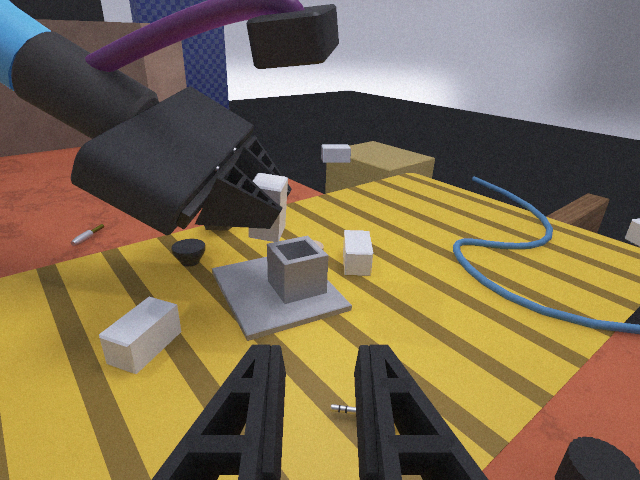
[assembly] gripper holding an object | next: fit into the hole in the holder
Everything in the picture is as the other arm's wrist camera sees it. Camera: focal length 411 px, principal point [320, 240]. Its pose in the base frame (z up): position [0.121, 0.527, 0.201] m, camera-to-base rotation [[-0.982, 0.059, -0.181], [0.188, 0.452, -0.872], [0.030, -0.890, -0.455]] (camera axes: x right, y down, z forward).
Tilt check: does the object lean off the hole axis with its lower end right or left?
Left
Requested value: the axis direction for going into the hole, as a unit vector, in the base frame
[0.00, 0.00, -1.00]
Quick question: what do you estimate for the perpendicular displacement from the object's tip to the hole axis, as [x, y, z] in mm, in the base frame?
[-20.1, 16.0, 0.0]
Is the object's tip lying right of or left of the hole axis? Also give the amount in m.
Left, 0.022 m
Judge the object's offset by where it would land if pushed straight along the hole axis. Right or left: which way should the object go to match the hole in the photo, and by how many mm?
Right, 22 mm
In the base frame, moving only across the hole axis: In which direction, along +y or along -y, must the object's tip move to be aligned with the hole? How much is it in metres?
+y, 0.016 m
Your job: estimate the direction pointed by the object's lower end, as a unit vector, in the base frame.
[0.04, -0.13, -0.99]
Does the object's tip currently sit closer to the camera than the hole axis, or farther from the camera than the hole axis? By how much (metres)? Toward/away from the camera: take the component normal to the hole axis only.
Farther, 0.014 m
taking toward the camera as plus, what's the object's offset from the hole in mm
-14 mm
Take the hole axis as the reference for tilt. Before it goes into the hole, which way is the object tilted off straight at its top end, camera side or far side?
Camera side
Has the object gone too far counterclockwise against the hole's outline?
No
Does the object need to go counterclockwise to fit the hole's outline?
Yes
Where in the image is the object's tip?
[267, 233]
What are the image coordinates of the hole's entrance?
[296, 249]
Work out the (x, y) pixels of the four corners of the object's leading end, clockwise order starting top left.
[258, 224], [283, 228], [277, 242], [250, 237]
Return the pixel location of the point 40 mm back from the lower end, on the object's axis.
[268, 184]
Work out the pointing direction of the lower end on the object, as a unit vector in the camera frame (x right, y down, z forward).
[-0.10, 0.83, 0.55]
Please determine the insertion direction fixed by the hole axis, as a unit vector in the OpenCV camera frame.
[-0.03, 0.89, 0.45]
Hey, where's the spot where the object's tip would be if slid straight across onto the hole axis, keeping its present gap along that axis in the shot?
[296, 241]
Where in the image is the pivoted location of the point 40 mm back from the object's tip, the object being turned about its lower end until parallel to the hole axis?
[265, 182]
